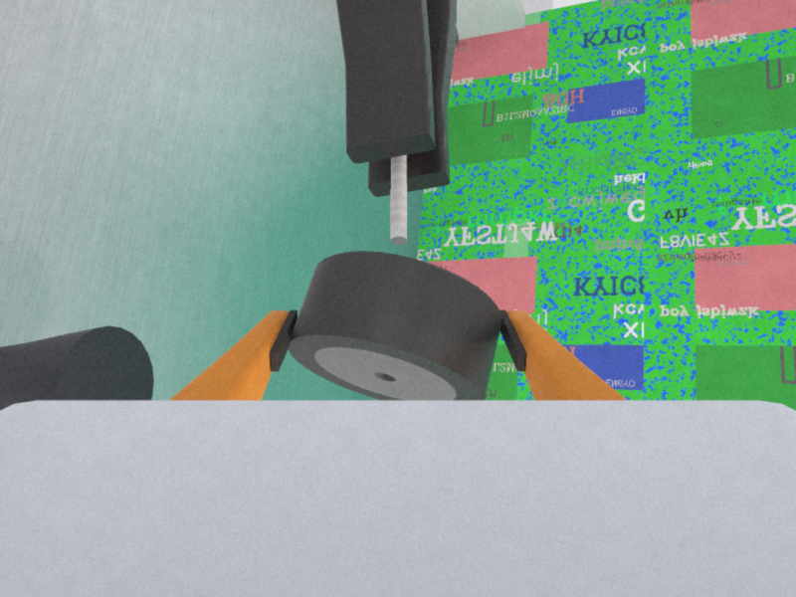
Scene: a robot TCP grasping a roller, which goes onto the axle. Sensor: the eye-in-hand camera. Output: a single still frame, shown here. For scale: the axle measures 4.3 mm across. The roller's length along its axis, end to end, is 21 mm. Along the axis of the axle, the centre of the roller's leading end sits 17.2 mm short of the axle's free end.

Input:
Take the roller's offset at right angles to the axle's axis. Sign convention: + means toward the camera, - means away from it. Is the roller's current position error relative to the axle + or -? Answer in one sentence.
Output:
The error is +.
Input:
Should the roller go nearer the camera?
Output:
No
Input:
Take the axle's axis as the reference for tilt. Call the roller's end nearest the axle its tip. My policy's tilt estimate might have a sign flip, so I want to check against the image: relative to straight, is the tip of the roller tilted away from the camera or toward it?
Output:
The tip is tilted toward the camera.
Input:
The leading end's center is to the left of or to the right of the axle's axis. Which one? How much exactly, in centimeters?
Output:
0.22 cm right
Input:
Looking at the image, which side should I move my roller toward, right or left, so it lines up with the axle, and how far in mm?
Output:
Left, 2.2 mm
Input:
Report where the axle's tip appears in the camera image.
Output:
[398, 240]
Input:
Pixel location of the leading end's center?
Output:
[407, 298]
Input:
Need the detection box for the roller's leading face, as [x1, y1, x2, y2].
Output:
[315, 249, 503, 337]
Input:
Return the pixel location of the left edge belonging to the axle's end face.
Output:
[390, 240]
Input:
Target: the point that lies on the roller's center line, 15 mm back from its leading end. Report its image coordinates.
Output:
[391, 354]
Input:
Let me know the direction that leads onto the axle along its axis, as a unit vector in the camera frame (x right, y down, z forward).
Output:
[0.00, -0.90, 0.44]
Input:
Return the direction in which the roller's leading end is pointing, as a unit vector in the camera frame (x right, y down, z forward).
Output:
[0.27, -0.89, 0.37]
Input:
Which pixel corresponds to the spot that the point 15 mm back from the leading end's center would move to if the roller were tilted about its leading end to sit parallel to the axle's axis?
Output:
[408, 355]
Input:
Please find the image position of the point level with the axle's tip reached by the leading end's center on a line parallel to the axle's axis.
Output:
[407, 237]
